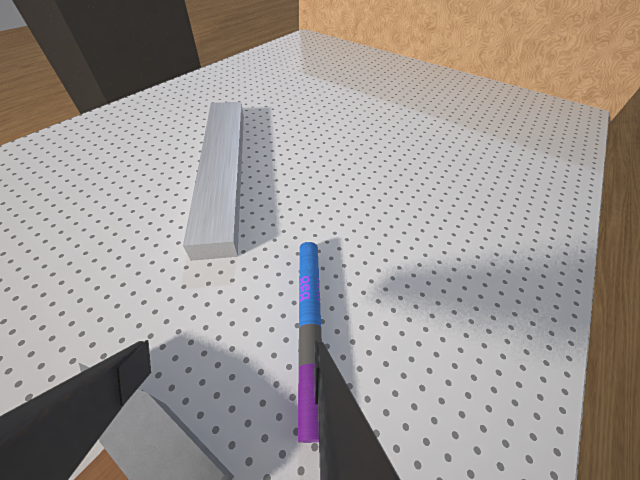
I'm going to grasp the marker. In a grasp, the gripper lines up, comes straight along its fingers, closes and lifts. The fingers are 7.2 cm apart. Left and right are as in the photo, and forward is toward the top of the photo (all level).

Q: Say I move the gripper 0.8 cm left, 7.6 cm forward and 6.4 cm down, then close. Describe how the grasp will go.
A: A finger hits the marker on the way in.

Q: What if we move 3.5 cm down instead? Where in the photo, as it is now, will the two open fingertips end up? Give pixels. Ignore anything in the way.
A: (176, 378) and (312, 378)

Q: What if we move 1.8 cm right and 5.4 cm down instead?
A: (219, 388) and (343, 387)

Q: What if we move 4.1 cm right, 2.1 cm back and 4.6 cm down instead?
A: (251, 429) and (389, 428)

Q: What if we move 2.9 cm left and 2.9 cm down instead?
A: (114, 374) and (256, 374)

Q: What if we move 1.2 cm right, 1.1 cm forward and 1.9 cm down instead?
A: (197, 346) and (337, 347)

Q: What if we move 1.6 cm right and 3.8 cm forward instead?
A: (207, 281) and (344, 283)

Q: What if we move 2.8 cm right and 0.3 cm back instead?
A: (212, 365) and (376, 365)

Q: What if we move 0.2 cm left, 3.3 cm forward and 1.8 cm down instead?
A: (181, 305) and (311, 306)
